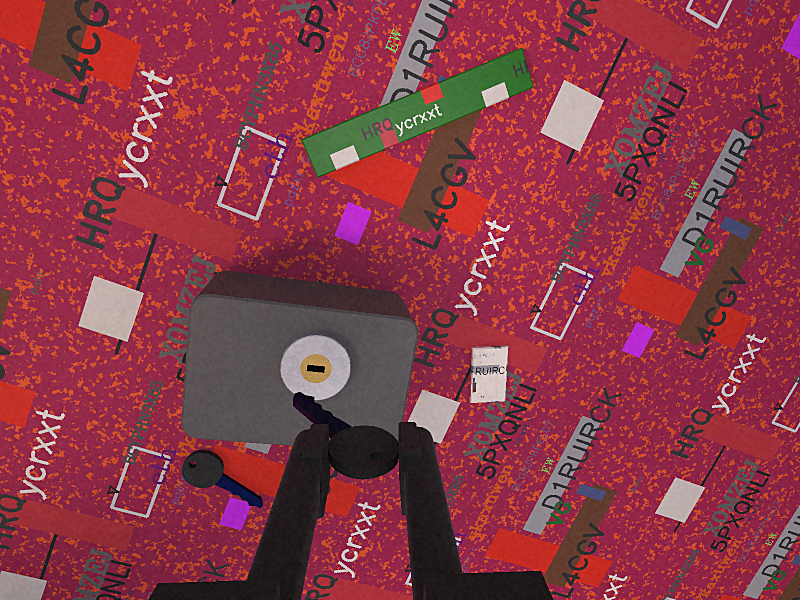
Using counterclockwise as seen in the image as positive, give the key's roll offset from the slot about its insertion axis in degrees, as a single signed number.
9
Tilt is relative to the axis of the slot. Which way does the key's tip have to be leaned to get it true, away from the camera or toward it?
Away
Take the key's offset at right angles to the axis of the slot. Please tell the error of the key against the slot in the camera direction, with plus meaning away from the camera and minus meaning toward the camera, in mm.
-7.2 mm
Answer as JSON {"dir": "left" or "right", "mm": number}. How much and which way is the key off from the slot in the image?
{"dir": "left", "mm": 6.1}
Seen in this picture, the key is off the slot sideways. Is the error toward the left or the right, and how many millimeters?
Toward the left, 6.1 mm
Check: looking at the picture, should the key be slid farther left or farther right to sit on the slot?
Farther right
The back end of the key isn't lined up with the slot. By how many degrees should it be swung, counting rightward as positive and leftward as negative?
-33°
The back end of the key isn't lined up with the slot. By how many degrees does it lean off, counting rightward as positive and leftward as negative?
+33°
